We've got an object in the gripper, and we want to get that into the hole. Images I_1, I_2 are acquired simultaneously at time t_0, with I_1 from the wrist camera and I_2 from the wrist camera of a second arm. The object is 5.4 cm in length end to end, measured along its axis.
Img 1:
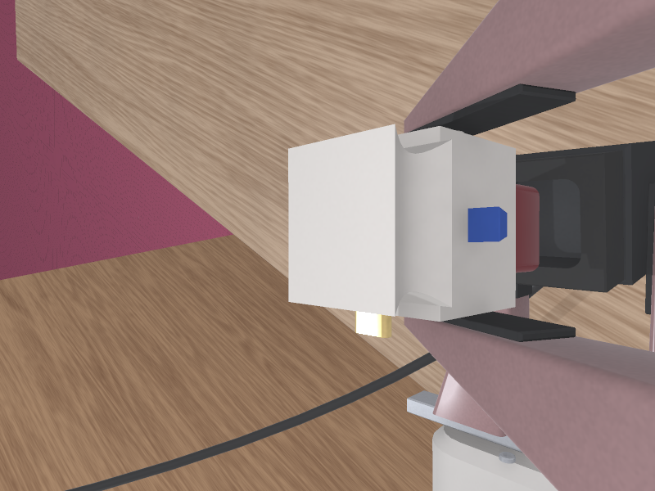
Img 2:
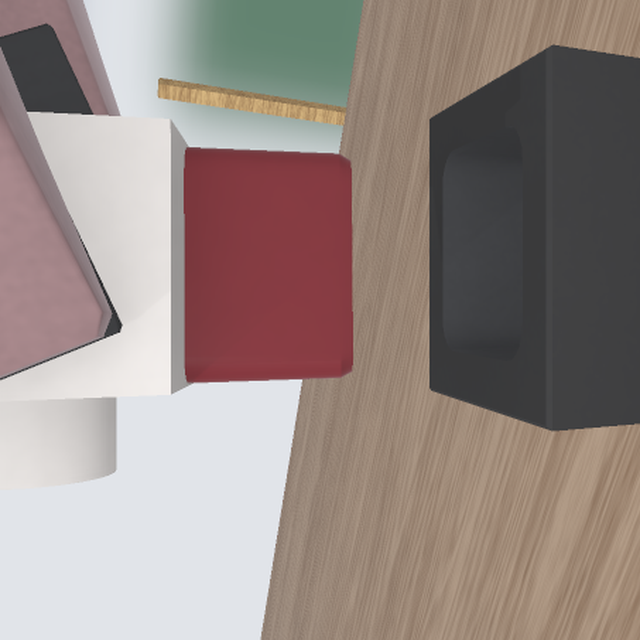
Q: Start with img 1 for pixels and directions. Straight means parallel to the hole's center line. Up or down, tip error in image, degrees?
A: Down 10°

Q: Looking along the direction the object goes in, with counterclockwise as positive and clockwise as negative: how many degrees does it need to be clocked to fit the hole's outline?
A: -2°

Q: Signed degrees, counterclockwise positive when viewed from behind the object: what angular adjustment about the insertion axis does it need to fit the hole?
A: -2

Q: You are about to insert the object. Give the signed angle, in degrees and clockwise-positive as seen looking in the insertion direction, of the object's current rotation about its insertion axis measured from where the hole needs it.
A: -2°

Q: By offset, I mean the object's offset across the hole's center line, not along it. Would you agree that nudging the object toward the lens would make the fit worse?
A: No

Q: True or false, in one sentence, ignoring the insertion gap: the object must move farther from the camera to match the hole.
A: False, it must not move farther from the camera.

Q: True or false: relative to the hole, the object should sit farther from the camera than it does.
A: False

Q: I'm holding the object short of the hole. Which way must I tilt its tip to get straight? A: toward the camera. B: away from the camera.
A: A

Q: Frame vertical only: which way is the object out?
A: Toward the top

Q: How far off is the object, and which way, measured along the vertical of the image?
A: 1.2 mm toward the top

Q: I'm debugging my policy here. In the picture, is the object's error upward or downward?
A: Upward
